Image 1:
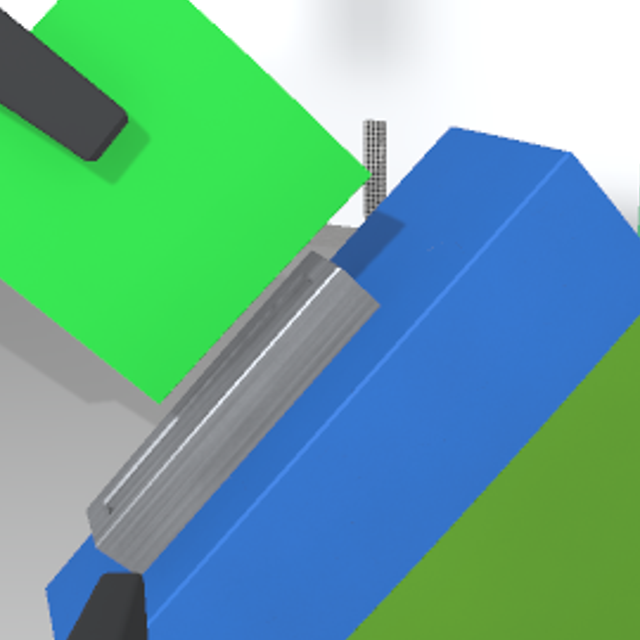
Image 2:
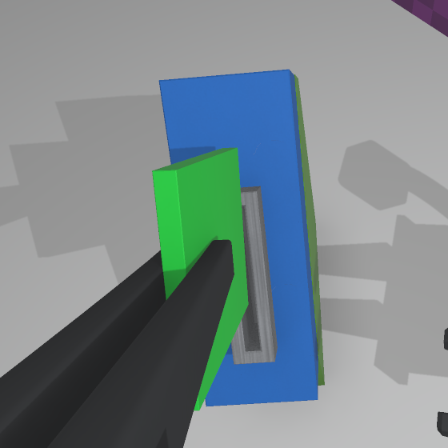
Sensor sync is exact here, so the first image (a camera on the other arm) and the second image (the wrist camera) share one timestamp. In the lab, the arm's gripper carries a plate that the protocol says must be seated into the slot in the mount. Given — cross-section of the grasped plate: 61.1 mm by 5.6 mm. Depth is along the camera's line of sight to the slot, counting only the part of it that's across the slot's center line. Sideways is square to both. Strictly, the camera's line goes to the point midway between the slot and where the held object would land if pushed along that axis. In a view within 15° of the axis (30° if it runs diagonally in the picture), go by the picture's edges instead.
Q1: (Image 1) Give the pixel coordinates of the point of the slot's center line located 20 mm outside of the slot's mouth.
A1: (128, 334)
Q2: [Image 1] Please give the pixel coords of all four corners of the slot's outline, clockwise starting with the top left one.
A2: (301, 274), (311, 281), (108, 515), (104, 502)
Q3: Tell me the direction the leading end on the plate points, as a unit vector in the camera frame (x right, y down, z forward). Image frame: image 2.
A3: [0.05, -0.21, 0.98]
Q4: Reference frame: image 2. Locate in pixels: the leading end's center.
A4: (235, 228)
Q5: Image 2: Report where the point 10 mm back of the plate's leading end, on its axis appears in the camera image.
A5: (229, 235)
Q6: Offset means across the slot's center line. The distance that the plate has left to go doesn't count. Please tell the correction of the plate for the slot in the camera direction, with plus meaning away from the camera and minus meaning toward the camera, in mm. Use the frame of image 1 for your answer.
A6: +1.6 mm
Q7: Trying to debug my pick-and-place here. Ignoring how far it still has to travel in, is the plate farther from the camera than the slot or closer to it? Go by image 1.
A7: Closer
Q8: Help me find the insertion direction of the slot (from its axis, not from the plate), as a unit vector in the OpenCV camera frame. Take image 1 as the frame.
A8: [0.71, 0.53, 0.47]
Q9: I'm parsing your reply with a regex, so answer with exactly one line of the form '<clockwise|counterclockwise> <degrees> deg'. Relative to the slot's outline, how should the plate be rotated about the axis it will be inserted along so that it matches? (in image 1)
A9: counterclockwise 2 deg
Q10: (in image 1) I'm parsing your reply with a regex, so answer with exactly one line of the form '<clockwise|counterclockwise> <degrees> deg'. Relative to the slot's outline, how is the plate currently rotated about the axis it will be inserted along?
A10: clockwise 2 deg
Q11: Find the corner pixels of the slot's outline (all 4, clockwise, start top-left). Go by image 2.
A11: (227, 207), (244, 206), (260, 351), (245, 352)
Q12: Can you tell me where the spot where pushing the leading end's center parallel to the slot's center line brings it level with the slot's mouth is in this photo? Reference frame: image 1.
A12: (283, 305)
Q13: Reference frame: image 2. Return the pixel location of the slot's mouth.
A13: (244, 281)
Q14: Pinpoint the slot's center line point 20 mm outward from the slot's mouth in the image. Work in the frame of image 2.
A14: (235, 302)
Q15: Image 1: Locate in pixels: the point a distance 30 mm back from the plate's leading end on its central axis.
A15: (148, 186)
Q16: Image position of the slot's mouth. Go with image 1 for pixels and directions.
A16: (204, 394)
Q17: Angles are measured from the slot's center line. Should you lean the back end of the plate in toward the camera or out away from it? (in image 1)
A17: toward
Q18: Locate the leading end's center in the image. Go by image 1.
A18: (261, 286)
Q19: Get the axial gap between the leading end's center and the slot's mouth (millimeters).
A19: 6.0 mm
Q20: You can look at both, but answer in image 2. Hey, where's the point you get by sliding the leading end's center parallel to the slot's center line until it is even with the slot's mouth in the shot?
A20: (238, 224)
